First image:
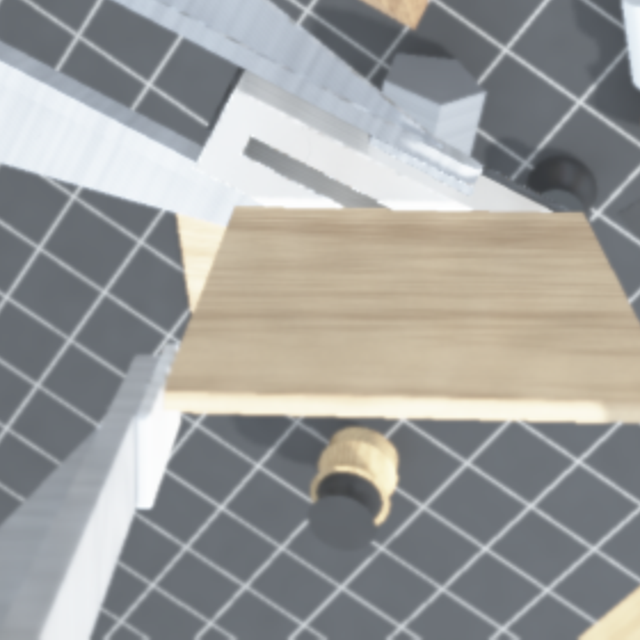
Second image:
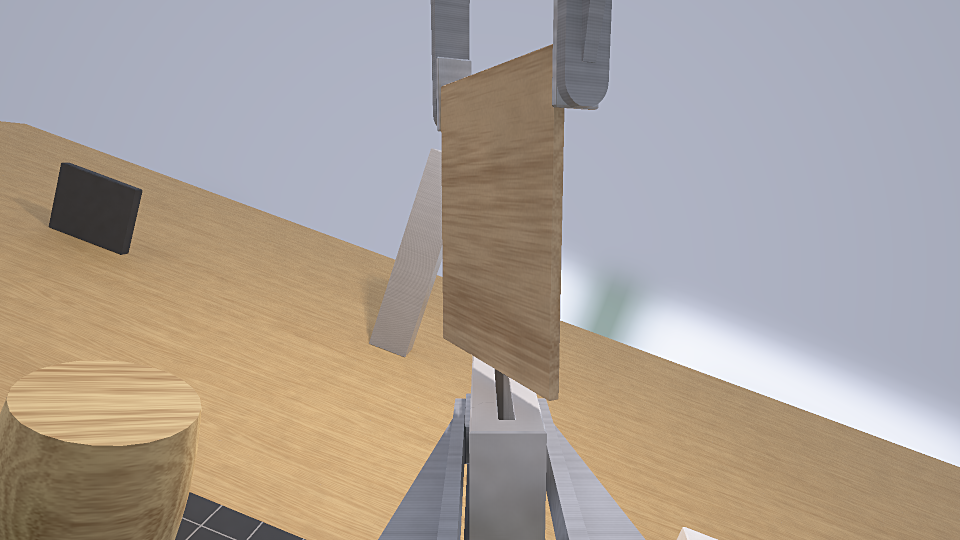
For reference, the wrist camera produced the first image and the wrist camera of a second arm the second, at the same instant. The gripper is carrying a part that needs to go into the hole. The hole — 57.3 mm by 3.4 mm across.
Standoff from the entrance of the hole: 2.8 mm
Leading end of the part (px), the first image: (408, 216)
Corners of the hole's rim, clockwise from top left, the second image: (492, 344), (503, 344), (515, 419), (498, 419)
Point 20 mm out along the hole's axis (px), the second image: (502, 296)
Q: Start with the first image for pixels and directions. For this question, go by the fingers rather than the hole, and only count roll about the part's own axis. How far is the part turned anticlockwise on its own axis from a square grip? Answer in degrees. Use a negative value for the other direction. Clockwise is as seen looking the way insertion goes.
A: 0
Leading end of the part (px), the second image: (491, 364)
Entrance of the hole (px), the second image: (501, 374)
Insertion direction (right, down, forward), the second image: [0.00, 0.99, 0.14]
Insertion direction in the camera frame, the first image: [0.01, -0.15, 0.99]
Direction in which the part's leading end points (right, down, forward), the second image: [0.00, 0.99, 0.14]
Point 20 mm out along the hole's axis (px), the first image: (403, 264)
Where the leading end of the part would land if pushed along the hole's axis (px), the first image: (408, 211)
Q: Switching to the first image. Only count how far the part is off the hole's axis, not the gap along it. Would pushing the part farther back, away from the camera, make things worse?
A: No
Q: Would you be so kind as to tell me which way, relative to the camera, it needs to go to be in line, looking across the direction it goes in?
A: Away from the camera
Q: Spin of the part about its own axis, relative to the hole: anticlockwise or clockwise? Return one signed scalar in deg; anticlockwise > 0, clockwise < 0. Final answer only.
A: +27
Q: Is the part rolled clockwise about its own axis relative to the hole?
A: No
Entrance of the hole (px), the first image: (401, 225)
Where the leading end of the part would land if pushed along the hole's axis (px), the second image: (491, 374)
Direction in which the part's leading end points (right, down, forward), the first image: [0.01, -0.15, 0.99]
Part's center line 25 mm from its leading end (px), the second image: (491, 265)
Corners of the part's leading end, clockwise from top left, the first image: (234, 204), (583, 212), (582, 227), (234, 219)
